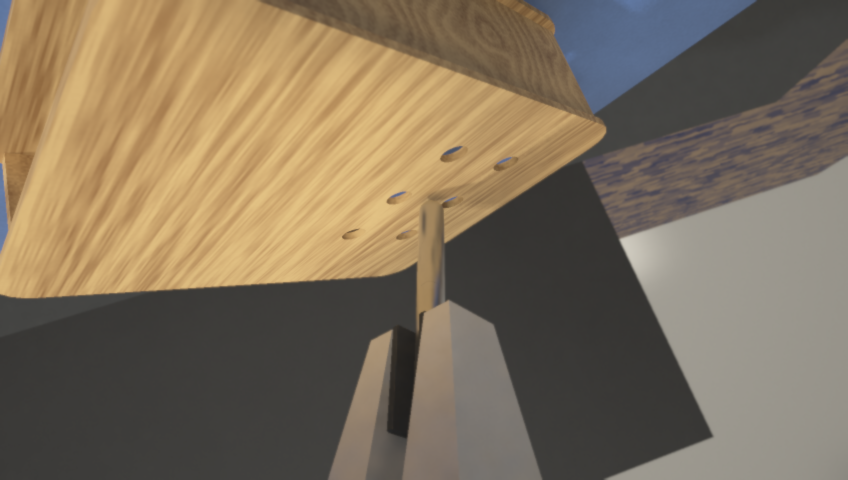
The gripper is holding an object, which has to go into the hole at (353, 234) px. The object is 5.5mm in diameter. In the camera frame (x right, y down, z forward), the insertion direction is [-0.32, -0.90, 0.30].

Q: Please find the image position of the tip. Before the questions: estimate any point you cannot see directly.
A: (431, 203)
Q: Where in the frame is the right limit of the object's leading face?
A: (437, 203)
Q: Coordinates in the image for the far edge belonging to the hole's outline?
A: (356, 238)
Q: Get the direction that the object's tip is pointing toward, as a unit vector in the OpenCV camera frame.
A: [0.01, -0.79, 0.61]
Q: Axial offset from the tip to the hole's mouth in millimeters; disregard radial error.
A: 1.8 mm
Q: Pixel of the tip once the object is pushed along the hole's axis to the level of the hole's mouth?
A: (429, 196)
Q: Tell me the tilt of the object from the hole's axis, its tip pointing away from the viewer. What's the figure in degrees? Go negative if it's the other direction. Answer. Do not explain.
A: 21
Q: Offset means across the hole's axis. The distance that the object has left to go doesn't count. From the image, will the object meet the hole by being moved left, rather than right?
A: Yes
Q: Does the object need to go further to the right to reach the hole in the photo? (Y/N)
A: N
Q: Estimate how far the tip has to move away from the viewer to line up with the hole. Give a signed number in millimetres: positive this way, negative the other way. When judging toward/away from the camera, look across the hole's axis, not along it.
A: 7.3
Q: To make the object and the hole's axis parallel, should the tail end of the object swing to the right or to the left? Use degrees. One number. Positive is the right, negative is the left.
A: 17
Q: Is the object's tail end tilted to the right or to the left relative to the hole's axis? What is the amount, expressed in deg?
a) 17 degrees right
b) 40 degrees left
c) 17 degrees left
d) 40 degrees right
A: c
